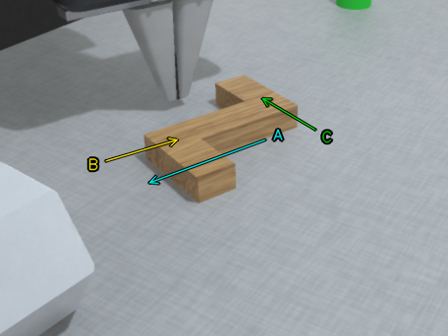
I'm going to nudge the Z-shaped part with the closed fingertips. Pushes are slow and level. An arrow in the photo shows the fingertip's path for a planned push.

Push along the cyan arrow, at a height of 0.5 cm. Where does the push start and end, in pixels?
From (265, 139) to (149, 182)

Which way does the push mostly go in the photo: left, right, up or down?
left

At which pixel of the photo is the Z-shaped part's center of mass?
(224, 130)

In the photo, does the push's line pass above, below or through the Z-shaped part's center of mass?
Below it

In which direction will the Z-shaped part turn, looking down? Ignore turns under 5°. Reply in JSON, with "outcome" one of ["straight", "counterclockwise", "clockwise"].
{"outcome": "clockwise"}
